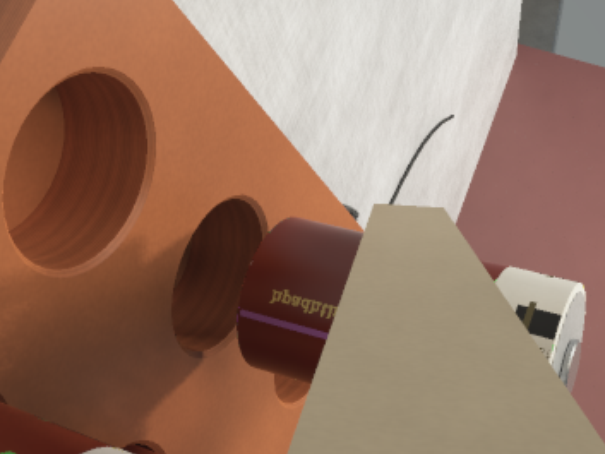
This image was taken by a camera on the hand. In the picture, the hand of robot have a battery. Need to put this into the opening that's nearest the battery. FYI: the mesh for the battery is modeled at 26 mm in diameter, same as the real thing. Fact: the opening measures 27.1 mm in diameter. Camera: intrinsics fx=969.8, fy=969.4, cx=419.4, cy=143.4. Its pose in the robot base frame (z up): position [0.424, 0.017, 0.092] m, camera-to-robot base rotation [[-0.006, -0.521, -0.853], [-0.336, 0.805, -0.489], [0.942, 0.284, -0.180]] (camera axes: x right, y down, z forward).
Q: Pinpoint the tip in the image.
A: (276, 291)
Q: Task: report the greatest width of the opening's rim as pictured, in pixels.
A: 159
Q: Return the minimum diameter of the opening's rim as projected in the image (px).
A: 80
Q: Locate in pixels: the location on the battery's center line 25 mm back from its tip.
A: (413, 327)
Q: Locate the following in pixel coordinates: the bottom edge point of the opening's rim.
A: (198, 352)
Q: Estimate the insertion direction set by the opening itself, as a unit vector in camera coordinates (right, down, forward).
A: [-0.91, -0.20, 0.36]
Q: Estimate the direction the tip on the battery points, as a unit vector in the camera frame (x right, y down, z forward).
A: [-0.92, -0.18, 0.34]
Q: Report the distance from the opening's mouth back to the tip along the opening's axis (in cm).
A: 1.06
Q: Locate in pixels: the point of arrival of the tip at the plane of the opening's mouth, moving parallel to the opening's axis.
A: (224, 276)
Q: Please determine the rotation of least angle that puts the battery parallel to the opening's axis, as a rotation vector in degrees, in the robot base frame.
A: [-2, 1, 0]
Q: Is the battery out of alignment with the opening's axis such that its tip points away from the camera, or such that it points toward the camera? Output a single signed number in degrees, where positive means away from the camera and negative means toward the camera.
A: -1
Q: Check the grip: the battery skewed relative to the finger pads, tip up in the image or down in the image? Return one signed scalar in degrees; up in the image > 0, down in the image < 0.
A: 0
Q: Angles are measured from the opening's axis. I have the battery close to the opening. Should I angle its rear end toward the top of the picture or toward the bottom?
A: Bottom
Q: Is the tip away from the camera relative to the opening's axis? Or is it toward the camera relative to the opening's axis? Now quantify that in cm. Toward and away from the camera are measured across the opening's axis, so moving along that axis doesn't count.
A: 0.01 cm away
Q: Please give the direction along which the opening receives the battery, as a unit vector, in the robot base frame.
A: [-0.20, -0.03, -0.98]
